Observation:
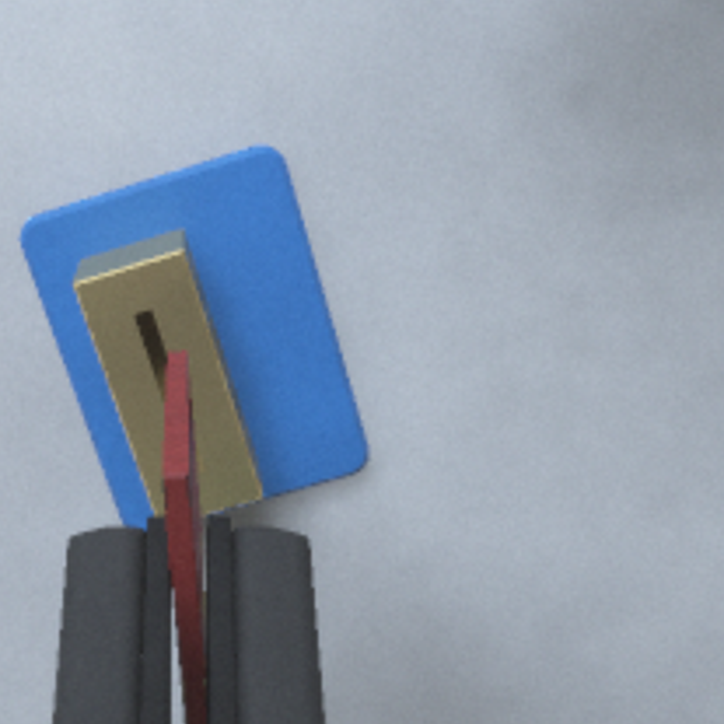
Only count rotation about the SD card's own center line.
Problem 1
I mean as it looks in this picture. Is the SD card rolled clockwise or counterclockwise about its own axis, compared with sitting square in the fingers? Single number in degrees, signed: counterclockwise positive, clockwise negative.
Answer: 4
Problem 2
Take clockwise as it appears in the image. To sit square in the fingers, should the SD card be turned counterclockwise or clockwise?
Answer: Clockwise
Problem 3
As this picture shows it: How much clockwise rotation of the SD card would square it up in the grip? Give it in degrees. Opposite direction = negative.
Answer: 4
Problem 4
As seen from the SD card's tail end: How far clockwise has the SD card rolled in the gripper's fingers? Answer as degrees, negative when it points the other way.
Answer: -4
